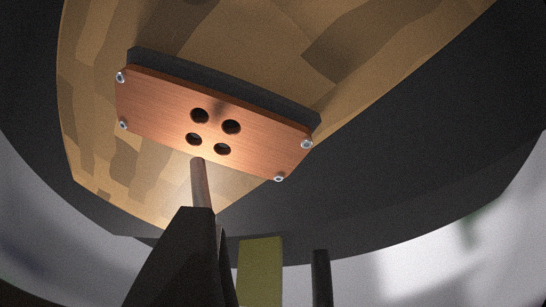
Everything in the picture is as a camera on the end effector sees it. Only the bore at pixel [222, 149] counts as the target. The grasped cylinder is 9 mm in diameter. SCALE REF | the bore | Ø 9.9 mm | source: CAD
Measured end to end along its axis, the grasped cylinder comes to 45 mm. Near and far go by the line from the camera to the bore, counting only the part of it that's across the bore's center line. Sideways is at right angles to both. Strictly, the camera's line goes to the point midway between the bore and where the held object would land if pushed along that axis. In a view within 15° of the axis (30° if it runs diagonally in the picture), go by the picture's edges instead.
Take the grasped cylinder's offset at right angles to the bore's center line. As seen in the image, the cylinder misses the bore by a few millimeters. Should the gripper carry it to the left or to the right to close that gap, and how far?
To the right, 11.8 mm
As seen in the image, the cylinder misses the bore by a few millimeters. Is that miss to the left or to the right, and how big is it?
To the left, 11.8 mm
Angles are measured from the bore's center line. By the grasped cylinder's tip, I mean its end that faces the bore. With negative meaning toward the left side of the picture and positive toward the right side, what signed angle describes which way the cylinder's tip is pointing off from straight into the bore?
-18°
